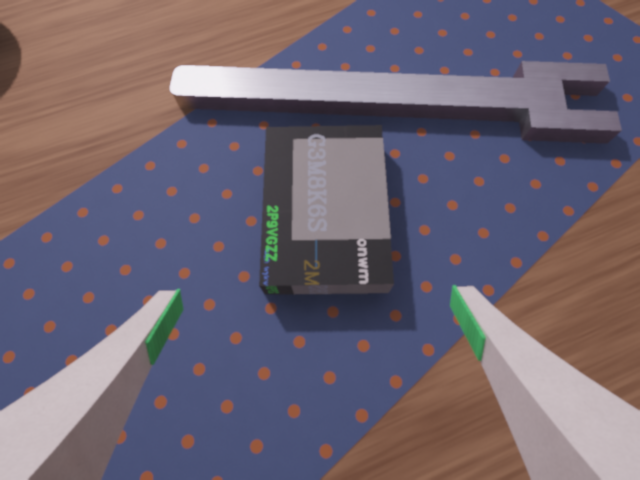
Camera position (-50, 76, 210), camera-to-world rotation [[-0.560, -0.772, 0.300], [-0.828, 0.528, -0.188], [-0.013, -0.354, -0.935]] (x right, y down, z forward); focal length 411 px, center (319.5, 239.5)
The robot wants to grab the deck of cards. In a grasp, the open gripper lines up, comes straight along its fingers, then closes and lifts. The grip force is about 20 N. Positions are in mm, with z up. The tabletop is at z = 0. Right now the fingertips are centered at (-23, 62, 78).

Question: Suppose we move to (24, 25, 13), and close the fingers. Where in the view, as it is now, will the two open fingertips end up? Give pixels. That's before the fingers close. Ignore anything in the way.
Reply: (244, 213) and (412, 211)

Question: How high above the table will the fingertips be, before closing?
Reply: 13 mm

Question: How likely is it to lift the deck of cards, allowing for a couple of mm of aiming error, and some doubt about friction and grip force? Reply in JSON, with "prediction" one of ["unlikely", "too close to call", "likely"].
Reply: {"prediction": "likely"}

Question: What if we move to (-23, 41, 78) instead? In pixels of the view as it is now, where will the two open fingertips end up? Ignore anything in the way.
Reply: (237, 264) and (499, 260)

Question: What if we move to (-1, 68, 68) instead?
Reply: (147, 264) and (391, 261)

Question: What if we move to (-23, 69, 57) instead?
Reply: (184, 321) and (420, 318)

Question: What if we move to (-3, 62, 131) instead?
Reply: (61, 172) and (460, 165)

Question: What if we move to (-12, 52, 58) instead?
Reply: (209, 273) and (438, 269)

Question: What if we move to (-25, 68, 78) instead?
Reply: (169, 312) and (440, 308)
